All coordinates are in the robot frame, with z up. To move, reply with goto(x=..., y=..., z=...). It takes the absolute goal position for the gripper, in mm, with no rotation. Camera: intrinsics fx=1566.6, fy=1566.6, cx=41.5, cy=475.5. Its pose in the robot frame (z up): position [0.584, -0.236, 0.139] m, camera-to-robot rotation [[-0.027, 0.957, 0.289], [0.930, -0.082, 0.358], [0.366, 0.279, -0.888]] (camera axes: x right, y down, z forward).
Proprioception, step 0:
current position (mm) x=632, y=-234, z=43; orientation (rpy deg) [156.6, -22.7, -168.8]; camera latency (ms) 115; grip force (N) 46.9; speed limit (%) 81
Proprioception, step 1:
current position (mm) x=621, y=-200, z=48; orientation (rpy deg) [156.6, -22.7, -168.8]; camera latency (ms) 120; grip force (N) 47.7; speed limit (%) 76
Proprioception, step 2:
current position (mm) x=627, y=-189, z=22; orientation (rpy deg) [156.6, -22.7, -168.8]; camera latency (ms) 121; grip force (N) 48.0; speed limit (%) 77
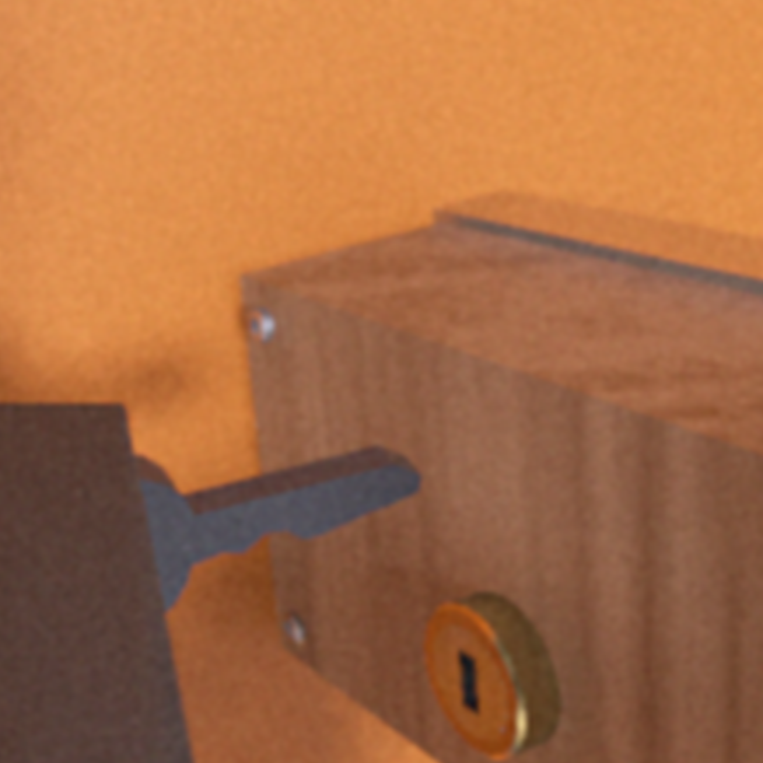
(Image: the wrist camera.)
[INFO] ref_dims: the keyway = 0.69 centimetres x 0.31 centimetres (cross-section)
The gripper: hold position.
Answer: goto(x=627, y=-189, z=22)

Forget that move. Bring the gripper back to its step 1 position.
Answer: goto(x=621, y=-200, z=48)

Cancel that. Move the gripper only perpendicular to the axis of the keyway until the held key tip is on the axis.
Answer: goto(x=658, y=-183, z=10)
